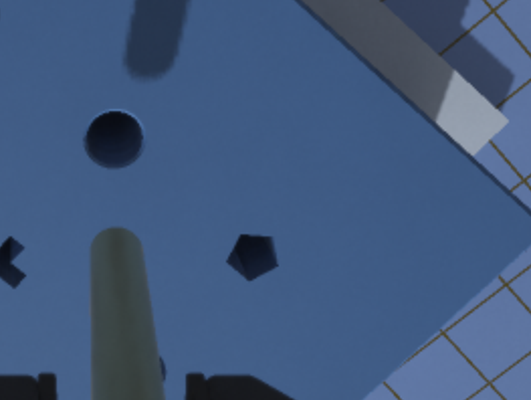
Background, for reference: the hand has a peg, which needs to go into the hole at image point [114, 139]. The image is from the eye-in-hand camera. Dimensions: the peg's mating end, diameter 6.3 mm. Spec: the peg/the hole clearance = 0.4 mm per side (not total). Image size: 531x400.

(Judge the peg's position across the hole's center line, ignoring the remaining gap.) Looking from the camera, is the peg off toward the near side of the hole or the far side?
Far side

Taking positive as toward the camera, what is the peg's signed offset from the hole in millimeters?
-10.1 mm

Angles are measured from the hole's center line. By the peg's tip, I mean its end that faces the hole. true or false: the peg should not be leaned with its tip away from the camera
true

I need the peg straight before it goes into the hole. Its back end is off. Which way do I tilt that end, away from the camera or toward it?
Away from the camera.

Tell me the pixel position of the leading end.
(116, 251)

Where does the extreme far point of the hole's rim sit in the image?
(120, 165)

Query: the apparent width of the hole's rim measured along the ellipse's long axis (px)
57

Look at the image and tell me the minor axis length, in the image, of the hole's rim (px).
53

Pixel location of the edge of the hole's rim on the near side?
(108, 112)

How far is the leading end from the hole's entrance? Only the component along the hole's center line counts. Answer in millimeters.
10.4 mm

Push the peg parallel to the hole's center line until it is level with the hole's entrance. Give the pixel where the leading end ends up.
(109, 217)

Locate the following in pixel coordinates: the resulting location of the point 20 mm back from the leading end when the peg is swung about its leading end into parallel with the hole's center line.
(133, 335)

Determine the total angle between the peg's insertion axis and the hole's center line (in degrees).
6
